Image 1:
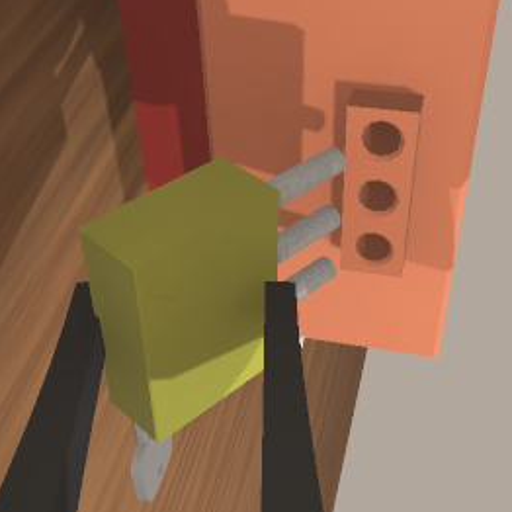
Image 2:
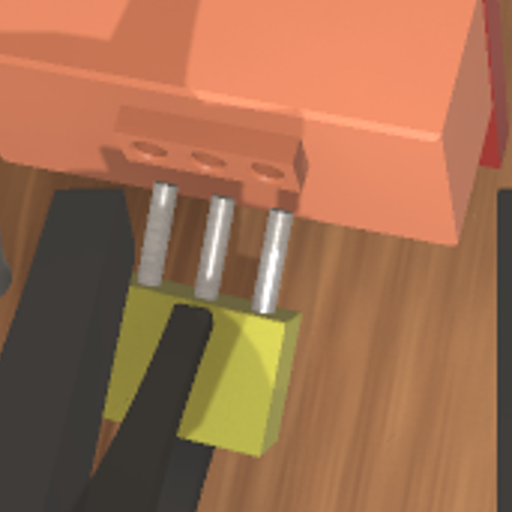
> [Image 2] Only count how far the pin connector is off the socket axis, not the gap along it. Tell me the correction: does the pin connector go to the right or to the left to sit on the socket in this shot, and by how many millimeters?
To the left, 5.0 millimeters
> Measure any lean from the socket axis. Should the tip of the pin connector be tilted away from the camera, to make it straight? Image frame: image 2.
Yes
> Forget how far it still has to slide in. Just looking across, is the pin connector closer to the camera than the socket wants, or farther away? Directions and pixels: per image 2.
farther away
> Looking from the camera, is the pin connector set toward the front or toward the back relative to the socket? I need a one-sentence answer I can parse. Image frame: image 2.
It is set toward the back.
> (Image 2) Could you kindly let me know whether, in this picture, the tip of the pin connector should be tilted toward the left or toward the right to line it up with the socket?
The tip should be tilted toward the right.
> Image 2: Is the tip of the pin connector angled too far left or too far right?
Too far left
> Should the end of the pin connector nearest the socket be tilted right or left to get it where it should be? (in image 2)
right
